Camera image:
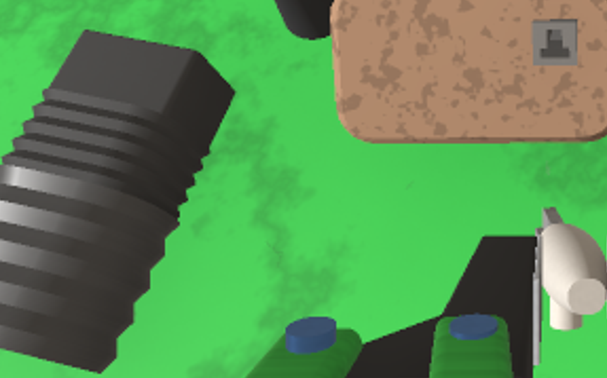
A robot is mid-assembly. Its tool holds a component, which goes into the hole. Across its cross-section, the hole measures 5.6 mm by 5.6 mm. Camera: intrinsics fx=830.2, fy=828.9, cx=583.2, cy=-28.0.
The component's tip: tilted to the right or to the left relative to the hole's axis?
left
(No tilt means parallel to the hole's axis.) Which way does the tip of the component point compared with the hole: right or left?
Left
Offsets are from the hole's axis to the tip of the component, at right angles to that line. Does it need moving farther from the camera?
No.
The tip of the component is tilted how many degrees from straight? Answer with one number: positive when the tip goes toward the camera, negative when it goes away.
-17°
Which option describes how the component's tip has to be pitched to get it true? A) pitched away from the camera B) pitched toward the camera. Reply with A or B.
B
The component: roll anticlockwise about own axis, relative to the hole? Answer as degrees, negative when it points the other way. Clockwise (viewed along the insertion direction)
-1
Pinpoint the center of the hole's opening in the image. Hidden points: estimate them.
[554, 43]
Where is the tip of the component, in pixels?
[548, 221]
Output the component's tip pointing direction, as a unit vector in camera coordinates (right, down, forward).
[-0.14, 0.11, 0.98]
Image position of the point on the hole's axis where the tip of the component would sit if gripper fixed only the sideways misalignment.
[550, 59]
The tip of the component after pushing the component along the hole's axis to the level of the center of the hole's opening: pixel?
[553, 194]
